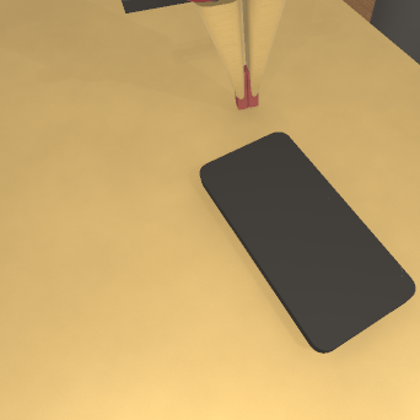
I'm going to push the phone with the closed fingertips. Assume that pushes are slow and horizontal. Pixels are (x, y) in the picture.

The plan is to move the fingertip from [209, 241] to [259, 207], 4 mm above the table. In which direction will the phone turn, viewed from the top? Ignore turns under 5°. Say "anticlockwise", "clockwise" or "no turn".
clockwise
